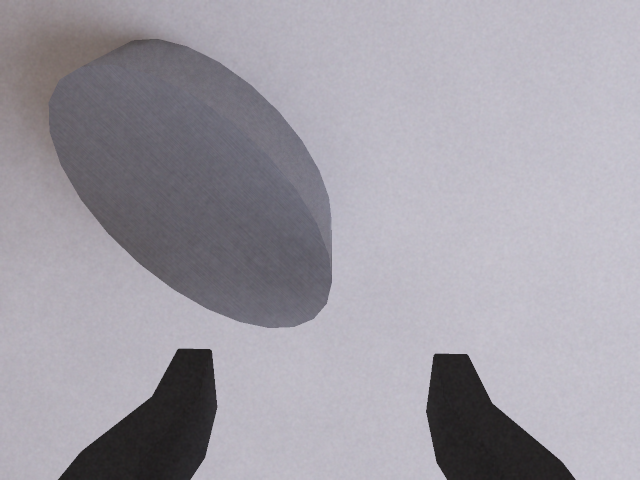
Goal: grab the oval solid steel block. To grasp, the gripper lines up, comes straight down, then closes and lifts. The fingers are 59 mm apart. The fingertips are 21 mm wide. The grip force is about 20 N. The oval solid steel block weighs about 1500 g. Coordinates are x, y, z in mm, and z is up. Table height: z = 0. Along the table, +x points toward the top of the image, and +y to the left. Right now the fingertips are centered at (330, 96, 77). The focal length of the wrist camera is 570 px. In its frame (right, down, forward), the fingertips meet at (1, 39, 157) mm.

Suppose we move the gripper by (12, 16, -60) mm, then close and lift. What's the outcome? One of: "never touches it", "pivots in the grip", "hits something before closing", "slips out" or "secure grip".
hits something before closing

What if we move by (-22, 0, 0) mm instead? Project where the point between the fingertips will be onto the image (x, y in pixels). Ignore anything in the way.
(321, 439)

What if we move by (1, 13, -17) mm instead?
(280, 339)

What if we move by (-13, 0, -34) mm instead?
(323, 342)
